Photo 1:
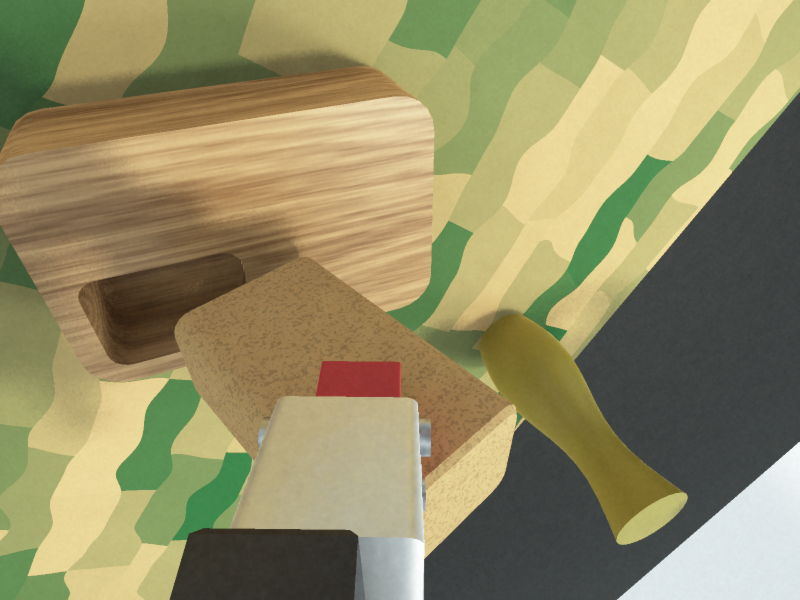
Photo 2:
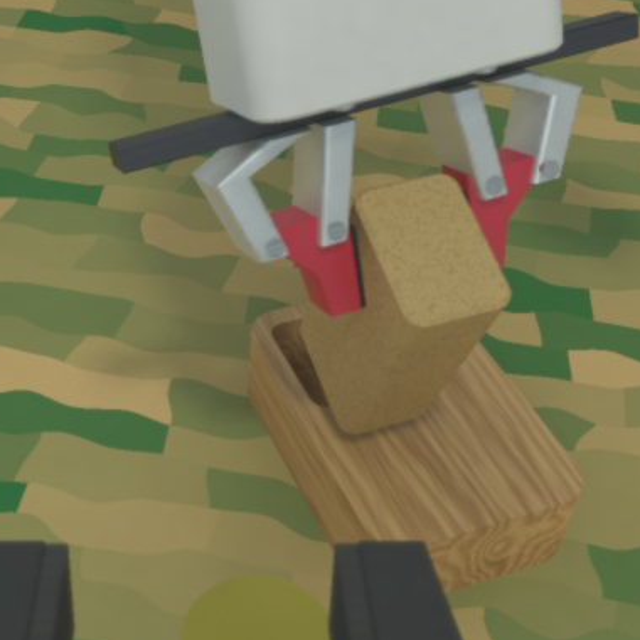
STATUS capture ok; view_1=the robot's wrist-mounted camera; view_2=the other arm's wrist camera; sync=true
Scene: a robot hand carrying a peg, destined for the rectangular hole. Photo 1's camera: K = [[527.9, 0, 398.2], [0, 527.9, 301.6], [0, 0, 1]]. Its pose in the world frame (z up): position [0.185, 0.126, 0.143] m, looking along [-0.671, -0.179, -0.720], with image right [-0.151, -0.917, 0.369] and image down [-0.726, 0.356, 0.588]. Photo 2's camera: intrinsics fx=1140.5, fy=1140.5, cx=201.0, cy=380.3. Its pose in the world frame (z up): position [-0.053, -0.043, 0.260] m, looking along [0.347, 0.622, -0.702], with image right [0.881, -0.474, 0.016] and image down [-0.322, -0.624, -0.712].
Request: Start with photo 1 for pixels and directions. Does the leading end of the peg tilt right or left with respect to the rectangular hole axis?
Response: Left

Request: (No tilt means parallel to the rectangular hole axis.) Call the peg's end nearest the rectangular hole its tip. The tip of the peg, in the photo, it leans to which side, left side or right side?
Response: left

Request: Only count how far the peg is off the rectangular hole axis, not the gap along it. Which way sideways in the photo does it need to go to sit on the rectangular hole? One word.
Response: left
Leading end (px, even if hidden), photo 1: x=255, y=323
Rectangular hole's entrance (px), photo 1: x=175, y=310
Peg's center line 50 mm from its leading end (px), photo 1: x=390, y=450
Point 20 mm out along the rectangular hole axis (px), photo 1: x=180, y=363
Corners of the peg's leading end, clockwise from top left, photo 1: x=173, y=320, x=307, y=254, x=318, y=326, x=202, y=394
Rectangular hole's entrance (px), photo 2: x=333, y=356
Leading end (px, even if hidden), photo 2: x=361, y=367
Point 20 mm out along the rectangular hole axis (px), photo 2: x=339, y=306
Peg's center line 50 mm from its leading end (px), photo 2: x=413, y=278
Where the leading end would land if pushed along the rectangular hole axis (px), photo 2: x=357, y=397
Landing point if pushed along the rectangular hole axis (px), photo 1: x=247, y=295

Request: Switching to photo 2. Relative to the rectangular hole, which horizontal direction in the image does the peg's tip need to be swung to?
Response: Right

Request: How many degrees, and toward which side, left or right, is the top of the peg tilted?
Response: 10 degrees, right

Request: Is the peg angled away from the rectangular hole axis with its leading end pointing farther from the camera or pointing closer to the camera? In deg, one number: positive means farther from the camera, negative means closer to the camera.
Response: 19

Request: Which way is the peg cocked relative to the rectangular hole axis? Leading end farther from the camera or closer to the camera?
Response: Farther
